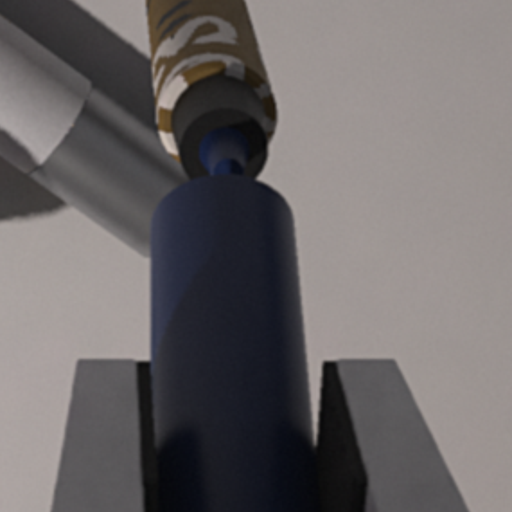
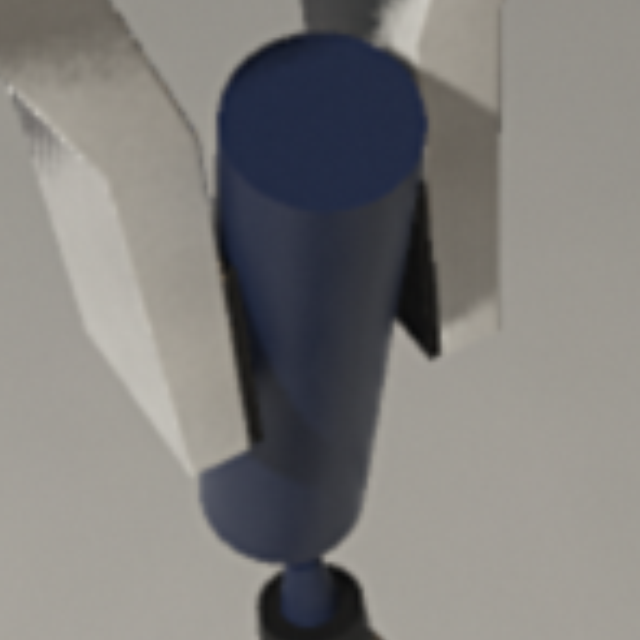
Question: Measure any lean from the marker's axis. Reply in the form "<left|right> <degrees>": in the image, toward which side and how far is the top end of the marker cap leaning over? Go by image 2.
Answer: right 6

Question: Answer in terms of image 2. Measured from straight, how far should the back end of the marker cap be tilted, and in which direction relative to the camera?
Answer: 19°, away from the camera

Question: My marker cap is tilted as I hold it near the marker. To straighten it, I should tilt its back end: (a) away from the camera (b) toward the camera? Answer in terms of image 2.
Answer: a

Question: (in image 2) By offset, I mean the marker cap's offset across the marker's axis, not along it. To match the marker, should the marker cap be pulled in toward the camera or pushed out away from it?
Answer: Pushed out

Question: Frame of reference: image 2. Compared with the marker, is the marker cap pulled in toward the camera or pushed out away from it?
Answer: Pulled in

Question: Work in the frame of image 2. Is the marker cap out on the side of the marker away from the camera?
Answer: No

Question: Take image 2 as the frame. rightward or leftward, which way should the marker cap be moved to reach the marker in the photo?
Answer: rightward

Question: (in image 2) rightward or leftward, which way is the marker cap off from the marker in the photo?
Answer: leftward

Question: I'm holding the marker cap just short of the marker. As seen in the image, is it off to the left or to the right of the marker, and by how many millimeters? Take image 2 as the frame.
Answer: To the left, 0.8 mm
